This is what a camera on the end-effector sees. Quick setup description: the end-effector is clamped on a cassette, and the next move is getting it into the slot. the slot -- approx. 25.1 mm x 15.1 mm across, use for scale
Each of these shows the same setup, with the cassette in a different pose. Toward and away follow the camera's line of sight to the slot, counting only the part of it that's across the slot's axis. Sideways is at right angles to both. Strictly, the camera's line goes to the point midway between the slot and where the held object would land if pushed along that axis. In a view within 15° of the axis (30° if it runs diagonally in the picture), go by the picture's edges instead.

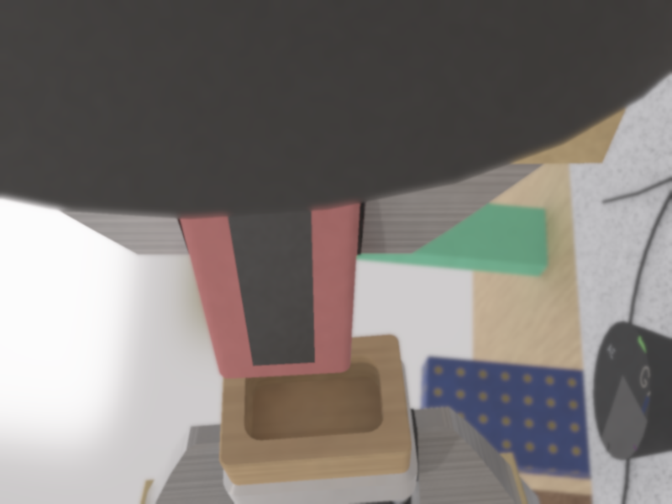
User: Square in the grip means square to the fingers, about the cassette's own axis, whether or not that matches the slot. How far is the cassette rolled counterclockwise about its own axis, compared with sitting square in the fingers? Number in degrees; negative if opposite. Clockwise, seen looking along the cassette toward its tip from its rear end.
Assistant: 3.0

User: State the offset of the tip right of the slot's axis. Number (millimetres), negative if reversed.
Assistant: -2.9

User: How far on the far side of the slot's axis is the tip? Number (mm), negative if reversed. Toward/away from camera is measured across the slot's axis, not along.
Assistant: 5.0

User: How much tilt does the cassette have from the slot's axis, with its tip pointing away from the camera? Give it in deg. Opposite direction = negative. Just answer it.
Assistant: -2.0
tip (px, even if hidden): (284, 347)
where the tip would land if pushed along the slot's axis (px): (291, 376)

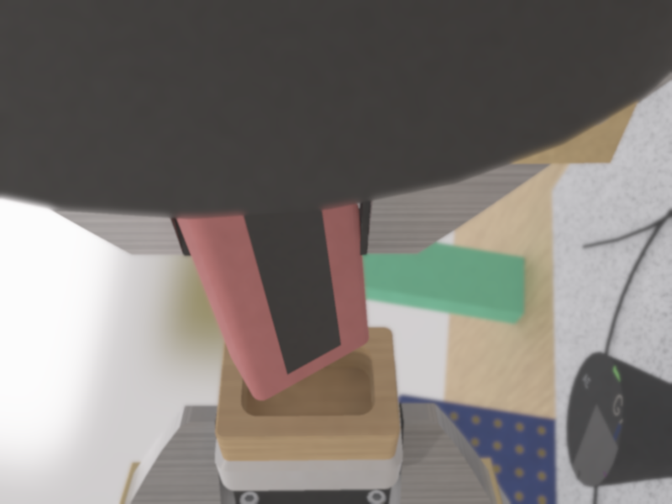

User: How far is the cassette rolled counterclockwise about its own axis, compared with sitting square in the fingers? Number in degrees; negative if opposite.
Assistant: 29.6

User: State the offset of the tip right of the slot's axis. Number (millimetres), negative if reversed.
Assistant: -1.2

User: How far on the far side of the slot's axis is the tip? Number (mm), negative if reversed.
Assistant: -1.9

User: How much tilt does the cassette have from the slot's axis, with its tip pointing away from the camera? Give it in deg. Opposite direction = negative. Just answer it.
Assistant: -1.0
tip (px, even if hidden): (300, 348)
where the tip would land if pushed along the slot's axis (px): (302, 388)

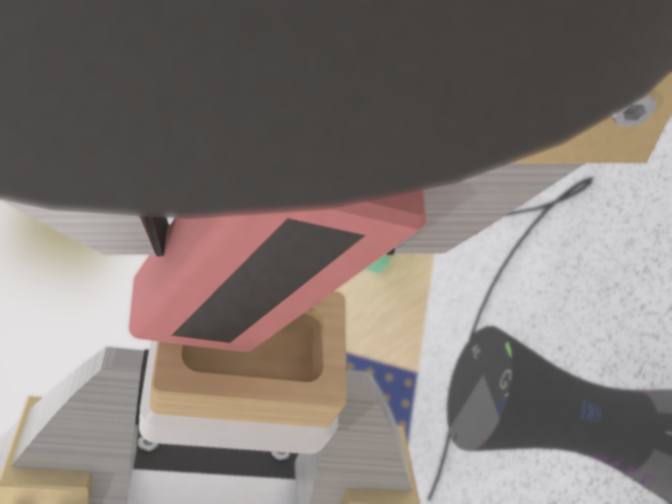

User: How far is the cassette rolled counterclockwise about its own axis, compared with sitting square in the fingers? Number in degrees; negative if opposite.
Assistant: 1.1

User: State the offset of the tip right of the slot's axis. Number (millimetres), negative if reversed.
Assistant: -11.5

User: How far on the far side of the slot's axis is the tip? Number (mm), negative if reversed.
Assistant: 0.0

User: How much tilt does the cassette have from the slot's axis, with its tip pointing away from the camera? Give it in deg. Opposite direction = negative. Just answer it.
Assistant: 3.8
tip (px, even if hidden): (193, 314)
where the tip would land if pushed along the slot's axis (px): (192, 321)

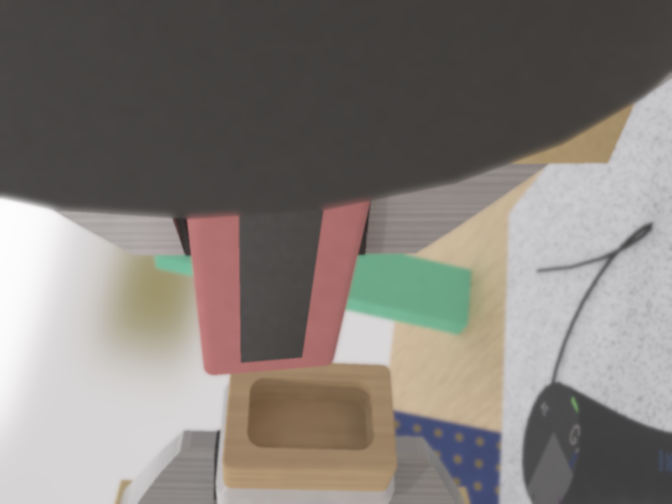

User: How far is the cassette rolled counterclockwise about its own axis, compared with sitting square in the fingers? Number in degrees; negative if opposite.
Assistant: 7.6

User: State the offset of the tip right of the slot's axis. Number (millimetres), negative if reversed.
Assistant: -9.6

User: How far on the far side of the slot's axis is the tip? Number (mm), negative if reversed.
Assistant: 0.8

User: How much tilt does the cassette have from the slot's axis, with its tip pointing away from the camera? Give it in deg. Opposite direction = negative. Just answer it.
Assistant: 2.5
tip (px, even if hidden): (267, 342)
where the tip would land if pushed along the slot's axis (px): (263, 404)

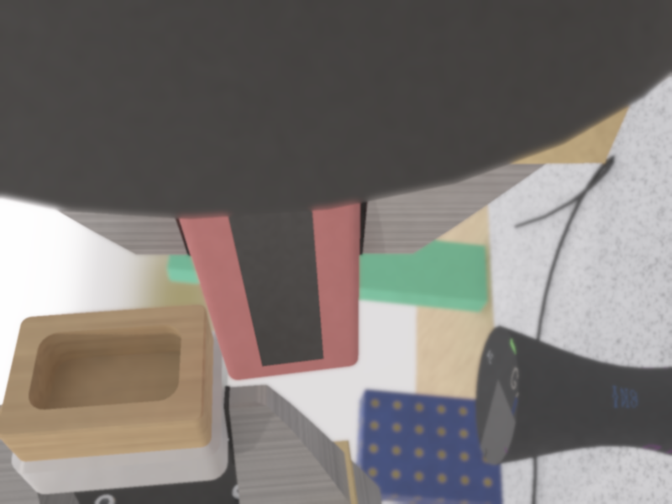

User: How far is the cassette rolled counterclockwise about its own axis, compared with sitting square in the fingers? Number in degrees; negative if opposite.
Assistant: 6.3

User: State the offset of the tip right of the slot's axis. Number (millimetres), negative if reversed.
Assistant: 31.0

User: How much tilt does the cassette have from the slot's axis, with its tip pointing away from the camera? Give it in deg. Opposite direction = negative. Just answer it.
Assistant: 0.1
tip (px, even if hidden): (292, 345)
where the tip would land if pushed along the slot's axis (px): (292, 354)

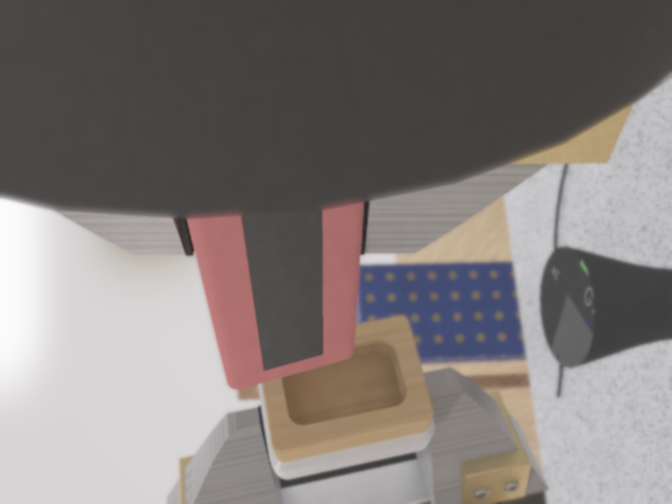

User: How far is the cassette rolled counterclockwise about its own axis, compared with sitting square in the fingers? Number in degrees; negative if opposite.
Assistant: 17.2

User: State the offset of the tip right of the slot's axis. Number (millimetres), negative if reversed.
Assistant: -10.3

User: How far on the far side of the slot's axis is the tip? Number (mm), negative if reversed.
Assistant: -1.2

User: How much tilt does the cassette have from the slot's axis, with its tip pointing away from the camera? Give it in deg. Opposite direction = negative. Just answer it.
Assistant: -10.6
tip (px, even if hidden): (285, 347)
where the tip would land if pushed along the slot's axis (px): (294, 391)

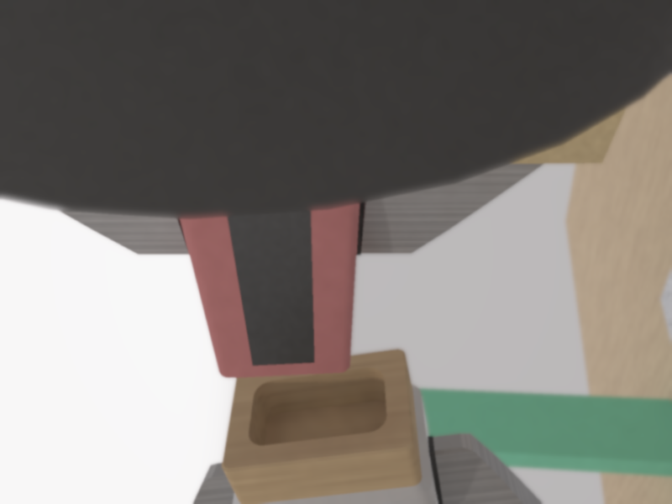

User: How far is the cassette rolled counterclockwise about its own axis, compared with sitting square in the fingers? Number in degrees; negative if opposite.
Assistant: 2.6

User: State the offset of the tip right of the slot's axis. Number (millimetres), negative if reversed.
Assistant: -2.2

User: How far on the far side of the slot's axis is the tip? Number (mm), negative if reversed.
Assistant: 2.3

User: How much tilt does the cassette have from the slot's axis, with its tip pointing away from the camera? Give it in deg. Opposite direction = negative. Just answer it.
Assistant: 17.7
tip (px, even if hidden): (284, 347)
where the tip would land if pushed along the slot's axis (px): (303, 400)

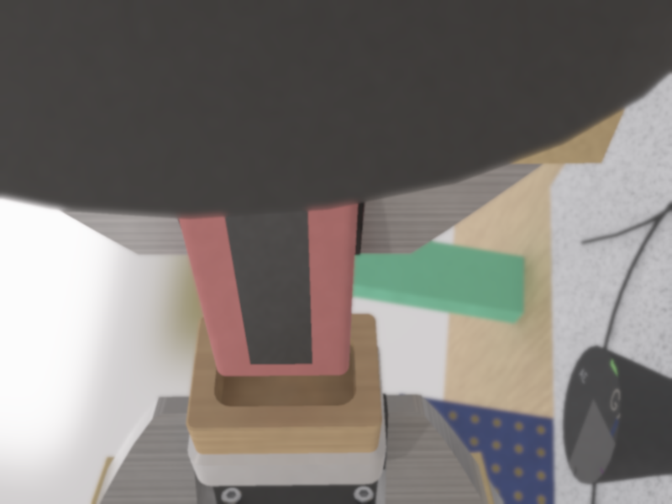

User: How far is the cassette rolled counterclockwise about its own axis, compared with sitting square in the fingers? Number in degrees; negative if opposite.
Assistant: 0.0

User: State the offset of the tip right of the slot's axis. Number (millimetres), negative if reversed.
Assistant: 0.0

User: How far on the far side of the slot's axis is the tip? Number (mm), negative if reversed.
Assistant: 0.0

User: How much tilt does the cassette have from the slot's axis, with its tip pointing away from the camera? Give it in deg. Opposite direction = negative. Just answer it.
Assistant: 0.0
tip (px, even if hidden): (284, 347)
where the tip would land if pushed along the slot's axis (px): (286, 367)
